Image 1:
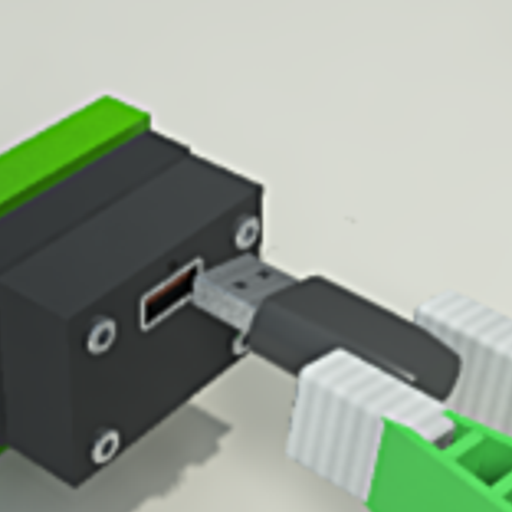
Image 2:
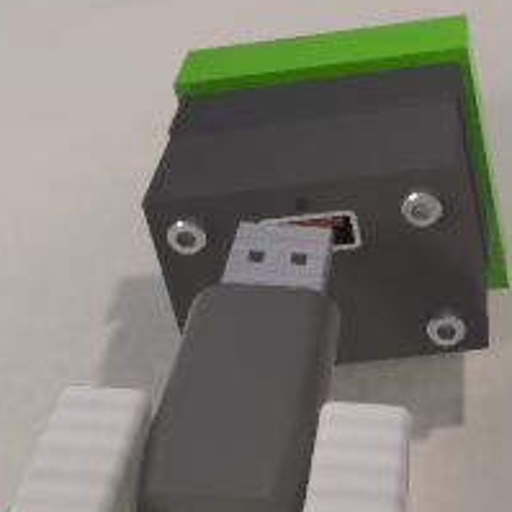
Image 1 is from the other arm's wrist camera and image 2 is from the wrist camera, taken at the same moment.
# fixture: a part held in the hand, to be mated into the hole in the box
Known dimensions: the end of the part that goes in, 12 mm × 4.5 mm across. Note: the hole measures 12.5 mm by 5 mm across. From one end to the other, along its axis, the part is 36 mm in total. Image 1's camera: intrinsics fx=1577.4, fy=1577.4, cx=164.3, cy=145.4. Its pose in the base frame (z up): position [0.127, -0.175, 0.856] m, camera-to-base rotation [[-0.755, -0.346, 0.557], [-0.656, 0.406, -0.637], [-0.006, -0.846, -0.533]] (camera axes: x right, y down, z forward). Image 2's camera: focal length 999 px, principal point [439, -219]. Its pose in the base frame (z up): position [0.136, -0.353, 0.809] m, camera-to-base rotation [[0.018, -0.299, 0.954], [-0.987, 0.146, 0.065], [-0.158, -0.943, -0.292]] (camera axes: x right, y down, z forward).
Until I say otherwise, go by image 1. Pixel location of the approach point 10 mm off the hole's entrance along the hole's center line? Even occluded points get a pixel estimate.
[223, 321]
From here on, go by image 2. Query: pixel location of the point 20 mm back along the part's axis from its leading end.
[252, 373]
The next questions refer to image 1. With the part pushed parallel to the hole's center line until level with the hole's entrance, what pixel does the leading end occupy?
[171, 252]
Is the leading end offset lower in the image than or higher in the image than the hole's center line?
higher
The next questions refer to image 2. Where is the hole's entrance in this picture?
[309, 234]
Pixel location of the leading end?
[286, 237]
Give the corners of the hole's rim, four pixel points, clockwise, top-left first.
[262, 224], [349, 214], [356, 243], [269, 253]
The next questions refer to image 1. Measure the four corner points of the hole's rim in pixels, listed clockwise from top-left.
[144, 300], [198, 261], [198, 287], [144, 326]
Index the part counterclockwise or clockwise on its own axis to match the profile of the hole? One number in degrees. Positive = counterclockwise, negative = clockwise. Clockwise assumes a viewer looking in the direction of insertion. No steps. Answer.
+11
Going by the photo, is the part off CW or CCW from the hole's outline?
It's off 11° CW.
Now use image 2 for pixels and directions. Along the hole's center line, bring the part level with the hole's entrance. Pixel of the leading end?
[297, 188]
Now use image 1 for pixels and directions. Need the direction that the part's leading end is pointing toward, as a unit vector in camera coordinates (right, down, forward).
[-0.74, -0.36, 0.57]
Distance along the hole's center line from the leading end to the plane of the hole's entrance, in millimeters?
9 mm
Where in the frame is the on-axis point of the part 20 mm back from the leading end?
[330, 336]
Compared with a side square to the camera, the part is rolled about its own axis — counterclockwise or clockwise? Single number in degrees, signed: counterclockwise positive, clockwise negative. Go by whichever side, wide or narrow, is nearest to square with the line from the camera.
+33
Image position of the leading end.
[219, 277]
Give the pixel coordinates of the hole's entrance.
[171, 293]
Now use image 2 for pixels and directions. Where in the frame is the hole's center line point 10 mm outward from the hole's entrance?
[298, 290]
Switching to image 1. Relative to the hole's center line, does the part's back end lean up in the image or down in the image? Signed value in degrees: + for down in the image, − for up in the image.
+1
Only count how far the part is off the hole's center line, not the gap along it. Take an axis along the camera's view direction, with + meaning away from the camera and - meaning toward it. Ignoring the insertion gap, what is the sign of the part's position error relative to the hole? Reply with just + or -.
-
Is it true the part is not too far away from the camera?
Yes
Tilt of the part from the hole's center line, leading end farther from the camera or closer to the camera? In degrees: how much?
1 deg farther
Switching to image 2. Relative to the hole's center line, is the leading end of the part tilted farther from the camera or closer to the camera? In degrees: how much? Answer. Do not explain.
1 deg closer
